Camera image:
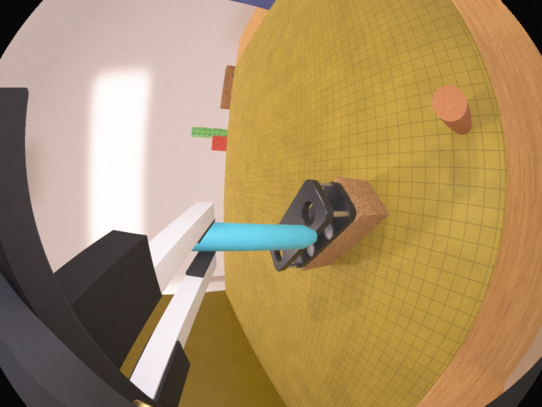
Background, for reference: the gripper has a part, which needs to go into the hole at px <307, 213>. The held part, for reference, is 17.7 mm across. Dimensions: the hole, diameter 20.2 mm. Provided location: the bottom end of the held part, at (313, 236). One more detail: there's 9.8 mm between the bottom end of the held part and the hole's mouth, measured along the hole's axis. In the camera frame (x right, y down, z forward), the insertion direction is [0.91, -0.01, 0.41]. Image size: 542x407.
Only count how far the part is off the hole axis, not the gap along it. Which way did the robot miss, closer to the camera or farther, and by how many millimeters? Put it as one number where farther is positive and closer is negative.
-20.0 mm
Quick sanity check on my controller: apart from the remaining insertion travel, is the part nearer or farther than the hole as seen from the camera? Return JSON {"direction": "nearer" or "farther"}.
{"direction": "nearer"}
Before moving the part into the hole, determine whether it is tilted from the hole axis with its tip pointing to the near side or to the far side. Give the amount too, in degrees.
Far side, 2°
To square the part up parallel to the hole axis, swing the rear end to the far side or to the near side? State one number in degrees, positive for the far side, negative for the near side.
2
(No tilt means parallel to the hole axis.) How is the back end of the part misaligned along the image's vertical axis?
Tilted up
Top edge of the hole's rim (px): (306, 202)
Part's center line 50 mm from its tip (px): (251, 237)
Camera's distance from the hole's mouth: 17.3 cm
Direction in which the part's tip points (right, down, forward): [0.90, 0.05, 0.44]
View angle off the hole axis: 55°
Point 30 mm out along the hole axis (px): (277, 213)
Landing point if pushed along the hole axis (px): (322, 235)
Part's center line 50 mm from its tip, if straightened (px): (250, 241)
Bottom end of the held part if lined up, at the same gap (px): (298, 213)
